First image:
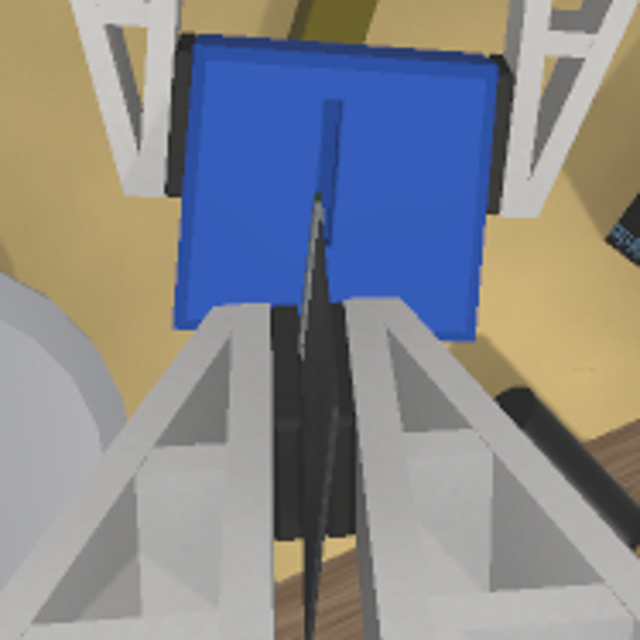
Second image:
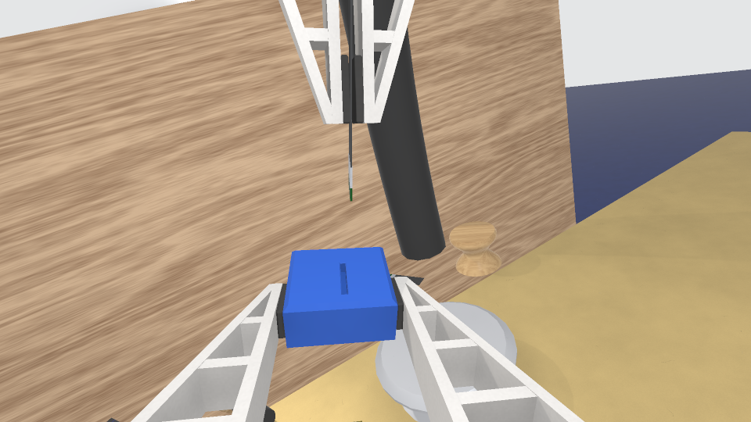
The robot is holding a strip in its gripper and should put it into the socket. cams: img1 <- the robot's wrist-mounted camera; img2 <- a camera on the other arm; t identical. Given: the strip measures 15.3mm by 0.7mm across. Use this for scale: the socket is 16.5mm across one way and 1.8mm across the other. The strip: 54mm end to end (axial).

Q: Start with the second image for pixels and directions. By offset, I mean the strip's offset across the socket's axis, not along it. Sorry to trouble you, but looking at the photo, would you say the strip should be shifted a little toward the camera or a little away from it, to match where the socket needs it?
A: toward
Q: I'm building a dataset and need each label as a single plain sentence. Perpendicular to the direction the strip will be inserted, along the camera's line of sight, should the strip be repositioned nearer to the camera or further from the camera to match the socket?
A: It should be repositioned nearer to the camera.
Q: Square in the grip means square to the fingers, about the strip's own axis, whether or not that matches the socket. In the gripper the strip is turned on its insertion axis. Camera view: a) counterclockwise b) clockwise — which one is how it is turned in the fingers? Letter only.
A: b
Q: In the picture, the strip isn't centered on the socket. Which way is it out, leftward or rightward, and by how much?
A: Rightward, 2.3 mm
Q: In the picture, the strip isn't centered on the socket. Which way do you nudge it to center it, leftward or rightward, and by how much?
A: Leftward, 2.3 mm
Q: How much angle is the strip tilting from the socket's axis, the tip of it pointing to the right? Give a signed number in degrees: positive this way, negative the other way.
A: 0
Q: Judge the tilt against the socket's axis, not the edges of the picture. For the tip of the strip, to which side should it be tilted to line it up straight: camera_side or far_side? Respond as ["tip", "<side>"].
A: ["tip", "far_side"]
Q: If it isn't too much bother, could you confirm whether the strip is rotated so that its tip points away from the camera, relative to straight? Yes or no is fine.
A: No
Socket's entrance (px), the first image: (327, 173)
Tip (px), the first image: (308, 272)
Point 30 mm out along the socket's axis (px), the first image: (339, 230)
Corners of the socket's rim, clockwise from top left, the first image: (325, 100), (341, 101), (329, 245), (313, 245)
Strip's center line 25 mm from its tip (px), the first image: (313, 364)
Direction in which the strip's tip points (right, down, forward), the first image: [-0.12, -0.09, 0.99]
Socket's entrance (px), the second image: (343, 277)
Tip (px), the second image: (350, 191)
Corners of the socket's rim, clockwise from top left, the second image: (340, 262), (345, 262), (347, 293), (342, 293)
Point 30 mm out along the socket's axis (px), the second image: (342, 195)
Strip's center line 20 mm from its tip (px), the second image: (350, 125)
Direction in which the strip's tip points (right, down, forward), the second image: [-0.03, 0.91, 0.42]
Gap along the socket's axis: 29.3 mm
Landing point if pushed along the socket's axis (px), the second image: (350, 269)
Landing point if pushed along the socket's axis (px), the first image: (302, 209)
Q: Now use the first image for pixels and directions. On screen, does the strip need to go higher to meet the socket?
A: Yes
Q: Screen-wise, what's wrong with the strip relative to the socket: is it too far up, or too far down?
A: It's too far down on the screen.
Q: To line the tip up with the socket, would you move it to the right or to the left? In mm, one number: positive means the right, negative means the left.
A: 2.8
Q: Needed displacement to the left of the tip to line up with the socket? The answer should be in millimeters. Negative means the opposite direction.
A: -2.8
